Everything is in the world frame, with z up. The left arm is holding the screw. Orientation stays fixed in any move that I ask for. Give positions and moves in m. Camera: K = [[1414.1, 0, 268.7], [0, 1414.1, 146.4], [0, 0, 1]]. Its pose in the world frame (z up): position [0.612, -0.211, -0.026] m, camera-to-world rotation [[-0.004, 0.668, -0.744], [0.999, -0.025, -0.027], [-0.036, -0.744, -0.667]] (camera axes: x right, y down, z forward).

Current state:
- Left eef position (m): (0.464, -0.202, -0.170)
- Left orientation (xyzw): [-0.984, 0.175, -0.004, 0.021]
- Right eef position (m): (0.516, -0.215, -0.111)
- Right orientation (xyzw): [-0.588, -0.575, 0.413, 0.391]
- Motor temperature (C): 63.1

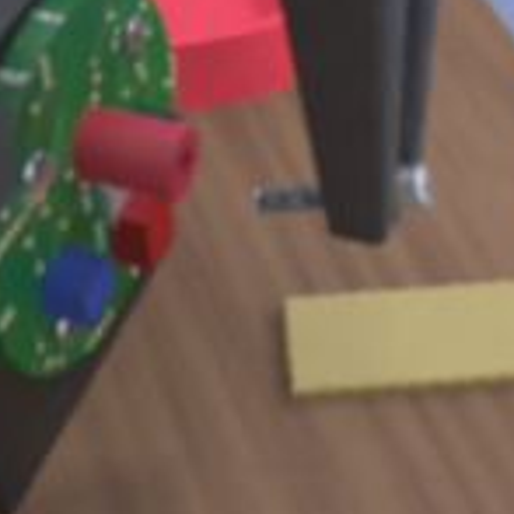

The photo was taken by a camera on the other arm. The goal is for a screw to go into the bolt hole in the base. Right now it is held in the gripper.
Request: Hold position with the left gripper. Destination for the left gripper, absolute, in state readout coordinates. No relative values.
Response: (0.464, -0.202, -0.170)
